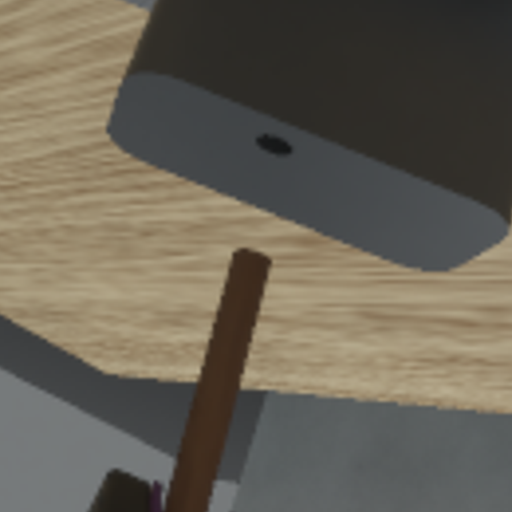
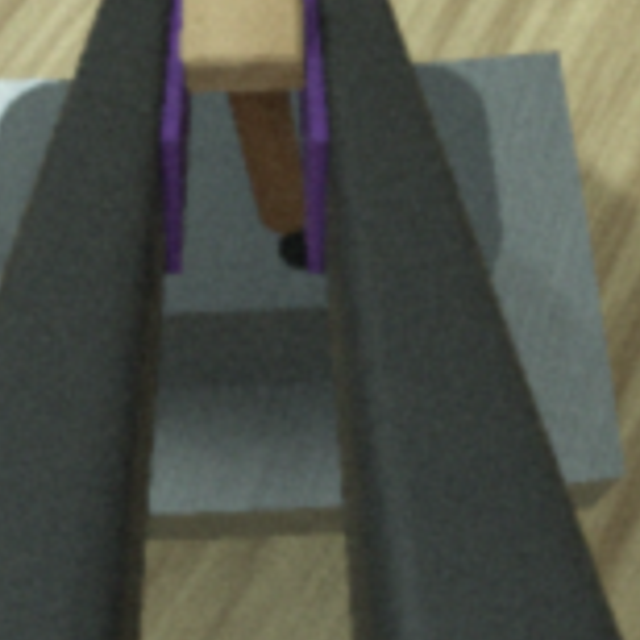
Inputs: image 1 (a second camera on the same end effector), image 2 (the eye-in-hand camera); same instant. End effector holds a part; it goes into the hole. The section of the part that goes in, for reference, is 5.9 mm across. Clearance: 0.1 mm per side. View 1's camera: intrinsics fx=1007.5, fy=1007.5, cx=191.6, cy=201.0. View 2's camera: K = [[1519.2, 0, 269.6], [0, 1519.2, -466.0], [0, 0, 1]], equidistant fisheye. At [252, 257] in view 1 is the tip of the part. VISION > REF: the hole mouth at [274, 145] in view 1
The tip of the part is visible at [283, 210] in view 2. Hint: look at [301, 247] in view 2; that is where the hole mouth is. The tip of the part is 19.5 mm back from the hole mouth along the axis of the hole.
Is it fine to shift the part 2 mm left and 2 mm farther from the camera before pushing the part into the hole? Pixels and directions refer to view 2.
Not yet. That move goes the wrong way. Tilt the part's back end 3° right and 3° farther from the camera, pivoting on its tip. Shift the part 2 mm right and 2 mm farther from the camera. Then push it straight in.
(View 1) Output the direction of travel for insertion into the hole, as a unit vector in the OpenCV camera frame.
[0.32, -0.87, 0.38]
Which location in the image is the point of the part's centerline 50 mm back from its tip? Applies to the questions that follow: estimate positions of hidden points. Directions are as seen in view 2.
[247, 41]
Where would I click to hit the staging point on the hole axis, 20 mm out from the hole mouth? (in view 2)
[300, 193]
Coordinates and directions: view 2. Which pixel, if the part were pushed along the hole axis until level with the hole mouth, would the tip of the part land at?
[285, 261]
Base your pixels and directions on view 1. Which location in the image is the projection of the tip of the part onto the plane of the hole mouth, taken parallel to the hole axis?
[289, 145]
